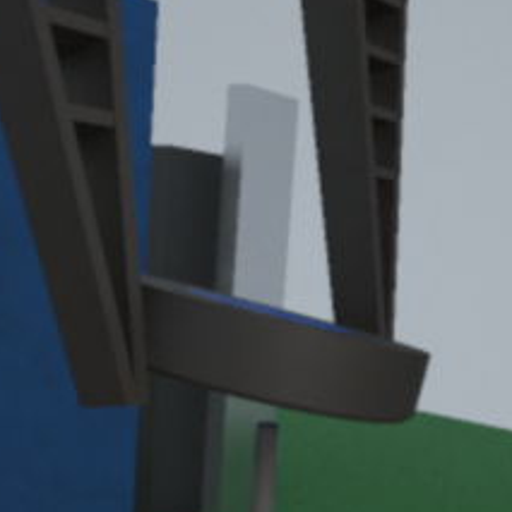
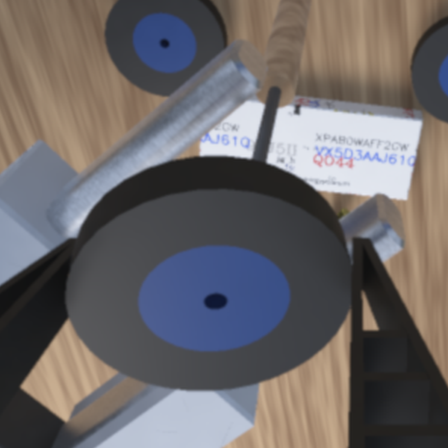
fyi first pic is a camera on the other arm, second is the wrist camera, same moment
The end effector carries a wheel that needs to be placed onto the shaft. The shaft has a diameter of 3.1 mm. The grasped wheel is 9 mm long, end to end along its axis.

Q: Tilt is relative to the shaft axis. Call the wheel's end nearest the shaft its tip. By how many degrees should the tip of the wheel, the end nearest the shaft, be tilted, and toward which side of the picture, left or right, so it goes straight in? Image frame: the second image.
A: 11° to the right
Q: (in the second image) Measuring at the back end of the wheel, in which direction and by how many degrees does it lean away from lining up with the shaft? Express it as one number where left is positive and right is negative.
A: -11°
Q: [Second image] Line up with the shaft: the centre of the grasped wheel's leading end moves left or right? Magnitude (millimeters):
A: 3.2 mm right
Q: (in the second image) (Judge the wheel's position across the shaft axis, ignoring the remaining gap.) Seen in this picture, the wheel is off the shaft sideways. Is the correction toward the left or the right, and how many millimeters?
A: Toward the right, 3.2 mm
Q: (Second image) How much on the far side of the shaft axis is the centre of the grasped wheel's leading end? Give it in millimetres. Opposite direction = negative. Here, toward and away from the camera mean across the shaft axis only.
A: 1.1
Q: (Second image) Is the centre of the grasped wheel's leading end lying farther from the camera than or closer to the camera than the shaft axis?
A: farther
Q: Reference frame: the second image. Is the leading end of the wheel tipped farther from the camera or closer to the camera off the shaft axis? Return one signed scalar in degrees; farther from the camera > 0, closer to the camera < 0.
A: -2
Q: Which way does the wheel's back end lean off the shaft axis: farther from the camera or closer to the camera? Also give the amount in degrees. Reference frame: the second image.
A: 2° farther
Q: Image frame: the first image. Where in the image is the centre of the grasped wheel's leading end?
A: (254, 378)
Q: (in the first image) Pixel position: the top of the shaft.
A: (267, 422)
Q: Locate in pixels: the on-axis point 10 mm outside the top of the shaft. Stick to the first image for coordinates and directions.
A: (273, 349)
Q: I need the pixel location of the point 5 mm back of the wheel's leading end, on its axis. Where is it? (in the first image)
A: (263, 341)
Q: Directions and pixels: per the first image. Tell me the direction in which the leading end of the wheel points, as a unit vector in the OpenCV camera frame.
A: [-0.26, 0.96, 0.05]
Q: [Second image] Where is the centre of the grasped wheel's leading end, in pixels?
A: (214, 261)
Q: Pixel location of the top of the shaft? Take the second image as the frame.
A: (241, 236)
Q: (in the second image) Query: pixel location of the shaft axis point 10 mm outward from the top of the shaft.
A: (232, 274)
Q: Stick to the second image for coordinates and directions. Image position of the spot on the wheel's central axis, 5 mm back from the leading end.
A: (215, 282)
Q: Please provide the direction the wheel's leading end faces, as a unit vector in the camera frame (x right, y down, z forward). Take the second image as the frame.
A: [-0.17, -0.59, 0.79]
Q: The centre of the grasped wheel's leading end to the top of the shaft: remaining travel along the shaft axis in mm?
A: 6.5 mm
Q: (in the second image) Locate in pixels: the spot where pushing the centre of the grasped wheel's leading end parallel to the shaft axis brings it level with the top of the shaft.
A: (221, 237)
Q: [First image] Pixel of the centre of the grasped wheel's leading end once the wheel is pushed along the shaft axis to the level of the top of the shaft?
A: (250, 426)
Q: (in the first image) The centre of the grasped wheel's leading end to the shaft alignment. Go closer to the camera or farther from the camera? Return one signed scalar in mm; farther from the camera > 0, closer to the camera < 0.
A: 2.6
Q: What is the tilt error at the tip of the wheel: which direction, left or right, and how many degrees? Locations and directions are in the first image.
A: Left, 10°
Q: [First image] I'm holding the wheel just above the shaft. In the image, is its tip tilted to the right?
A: No
